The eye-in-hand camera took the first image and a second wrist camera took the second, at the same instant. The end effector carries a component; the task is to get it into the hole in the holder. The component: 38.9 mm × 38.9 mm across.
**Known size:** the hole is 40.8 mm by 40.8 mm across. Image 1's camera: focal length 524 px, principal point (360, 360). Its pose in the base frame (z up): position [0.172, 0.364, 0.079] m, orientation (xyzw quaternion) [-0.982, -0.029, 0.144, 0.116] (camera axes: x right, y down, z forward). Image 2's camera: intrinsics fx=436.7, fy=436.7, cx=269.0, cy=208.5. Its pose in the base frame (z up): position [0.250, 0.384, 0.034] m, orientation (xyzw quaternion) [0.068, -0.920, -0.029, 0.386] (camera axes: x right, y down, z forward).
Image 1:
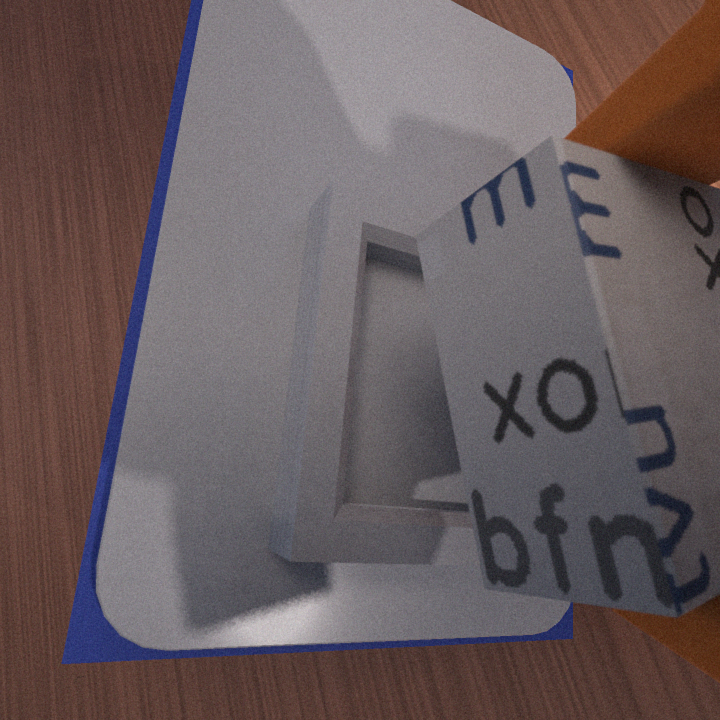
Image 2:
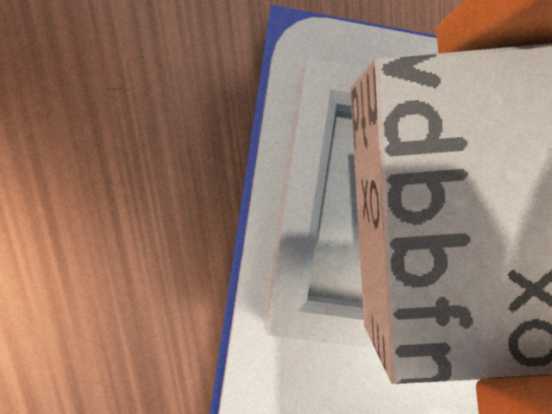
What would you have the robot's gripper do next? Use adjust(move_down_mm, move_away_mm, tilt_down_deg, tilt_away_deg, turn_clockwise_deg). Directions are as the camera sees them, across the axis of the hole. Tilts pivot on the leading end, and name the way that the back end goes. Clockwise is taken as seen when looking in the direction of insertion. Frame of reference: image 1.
adjust(-2.9, 1.6, 4, -7, 13)
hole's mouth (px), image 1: (474, 384)
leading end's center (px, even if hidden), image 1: (558, 390)
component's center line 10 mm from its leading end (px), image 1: (630, 372)
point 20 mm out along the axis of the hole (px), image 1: (569, 365)
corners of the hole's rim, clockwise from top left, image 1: (372, 236), (567, 294), (567, 520), (348, 505)
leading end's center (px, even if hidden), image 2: (478, 201)
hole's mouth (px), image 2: (421, 216)
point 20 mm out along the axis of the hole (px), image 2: (475, 220)
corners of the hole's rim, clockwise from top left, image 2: (338, 101), (530, 133), (501, 328), (308, 302)
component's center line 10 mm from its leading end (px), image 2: (509, 207)
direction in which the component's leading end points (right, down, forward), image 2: [0.04, -0.11, 0.99]
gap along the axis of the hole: 19 mm
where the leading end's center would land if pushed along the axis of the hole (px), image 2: (427, 201)
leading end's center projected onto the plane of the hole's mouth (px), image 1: (469, 403)
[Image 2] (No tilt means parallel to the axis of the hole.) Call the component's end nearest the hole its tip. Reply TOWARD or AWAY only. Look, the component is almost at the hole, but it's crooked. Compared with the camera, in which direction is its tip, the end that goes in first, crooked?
AWAY
